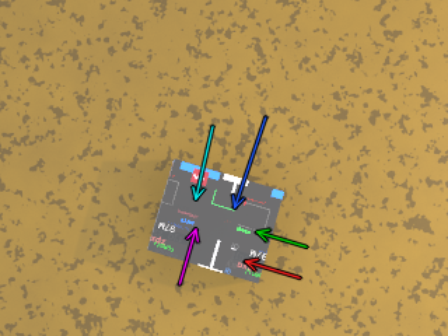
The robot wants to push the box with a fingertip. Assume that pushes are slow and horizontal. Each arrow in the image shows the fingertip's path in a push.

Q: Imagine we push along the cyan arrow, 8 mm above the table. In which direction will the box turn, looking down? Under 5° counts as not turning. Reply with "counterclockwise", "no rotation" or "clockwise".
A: counterclockwise
